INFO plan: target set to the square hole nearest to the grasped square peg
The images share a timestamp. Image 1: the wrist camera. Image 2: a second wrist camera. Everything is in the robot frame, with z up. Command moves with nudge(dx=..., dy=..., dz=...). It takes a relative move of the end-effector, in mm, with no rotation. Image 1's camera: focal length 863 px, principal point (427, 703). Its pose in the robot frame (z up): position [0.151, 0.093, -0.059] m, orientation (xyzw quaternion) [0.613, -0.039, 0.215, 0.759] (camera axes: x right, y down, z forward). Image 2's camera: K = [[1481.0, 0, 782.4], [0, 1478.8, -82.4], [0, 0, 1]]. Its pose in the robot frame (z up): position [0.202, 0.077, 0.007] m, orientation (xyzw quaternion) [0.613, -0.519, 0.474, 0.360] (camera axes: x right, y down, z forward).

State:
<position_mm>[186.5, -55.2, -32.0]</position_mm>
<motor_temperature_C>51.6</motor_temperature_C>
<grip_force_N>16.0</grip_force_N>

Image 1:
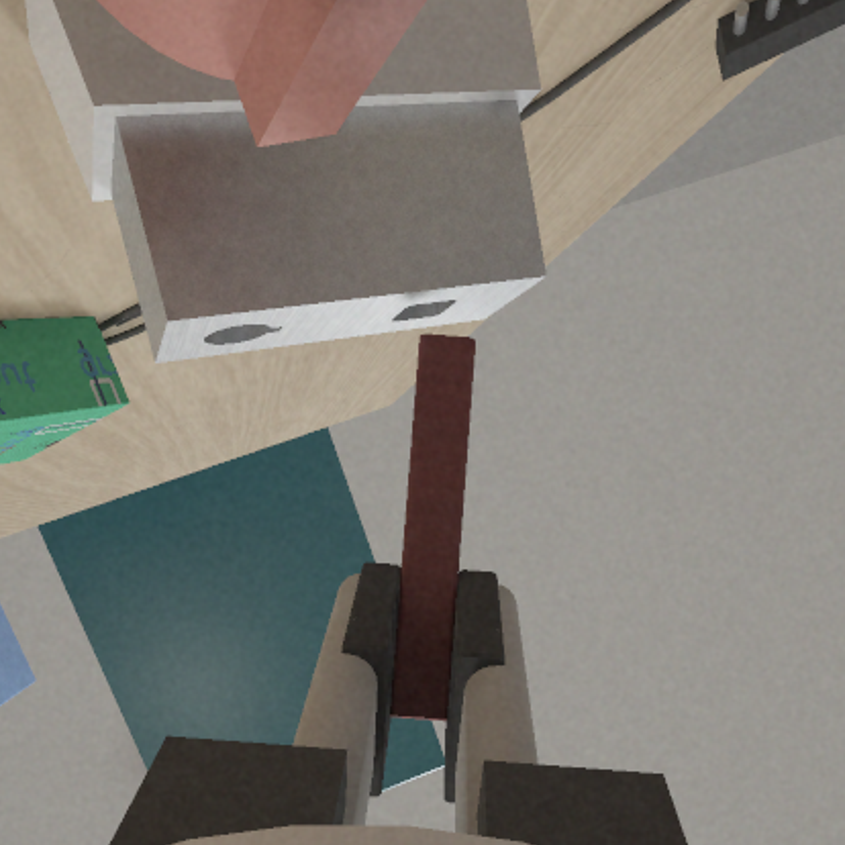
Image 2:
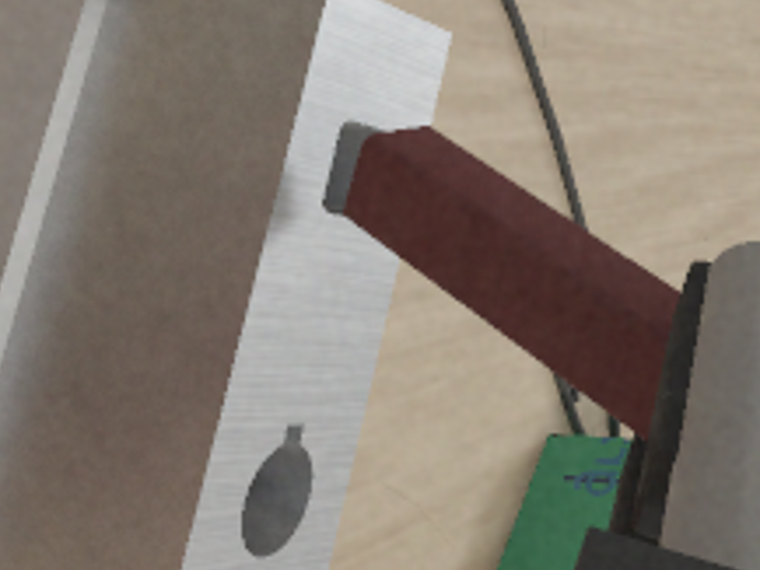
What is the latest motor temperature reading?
51.6 C

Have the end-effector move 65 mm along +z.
nudge(dx=0.0, dy=0.0, dz=65.0)
